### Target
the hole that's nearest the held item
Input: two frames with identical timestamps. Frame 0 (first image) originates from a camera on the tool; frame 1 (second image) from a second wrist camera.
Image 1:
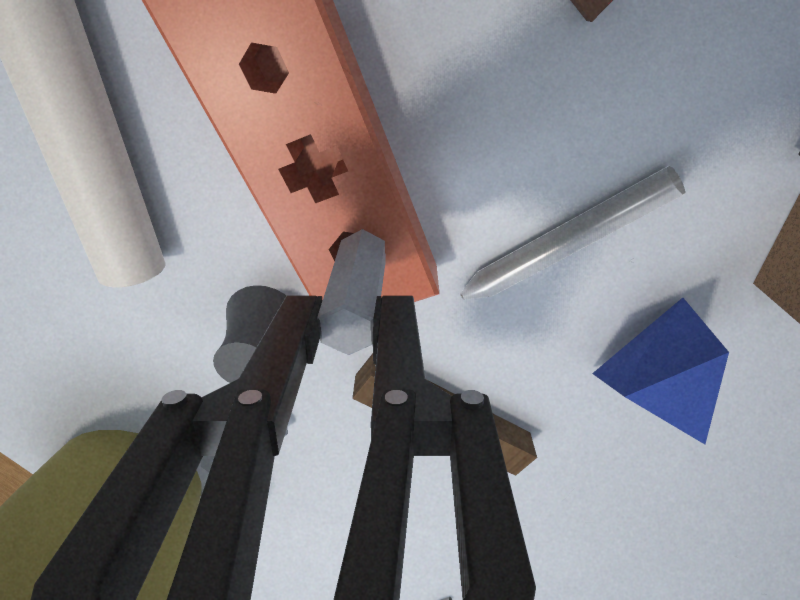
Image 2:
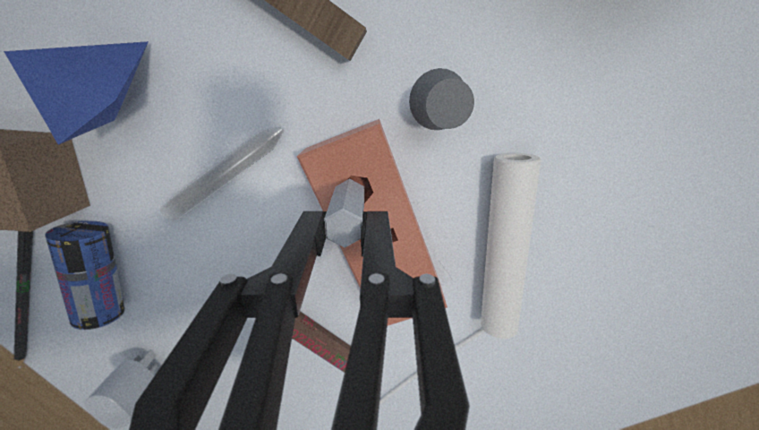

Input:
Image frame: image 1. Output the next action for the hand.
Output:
Twist the held item 20.8 degrees counterclockwise, as seen from its rear end. Move the held item 3.5 mm left and 2.5 mm farther from the camera. Then push it straight in.
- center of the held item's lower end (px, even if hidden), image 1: (363, 250)
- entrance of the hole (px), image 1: (353, 253)
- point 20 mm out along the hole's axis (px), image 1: (348, 280)
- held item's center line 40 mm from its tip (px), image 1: (349, 314)
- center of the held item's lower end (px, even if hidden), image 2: (350, 194)
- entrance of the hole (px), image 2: (357, 190)
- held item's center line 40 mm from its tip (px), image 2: (345, 221)
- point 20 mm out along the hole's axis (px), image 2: (354, 202)
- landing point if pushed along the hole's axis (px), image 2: (350, 193)
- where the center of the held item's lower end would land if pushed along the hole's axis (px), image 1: (364, 248)

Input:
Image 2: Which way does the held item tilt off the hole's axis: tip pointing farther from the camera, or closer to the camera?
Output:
farther

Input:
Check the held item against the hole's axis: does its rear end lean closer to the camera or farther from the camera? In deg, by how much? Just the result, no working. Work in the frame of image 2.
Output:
closer, 1.5 degrees
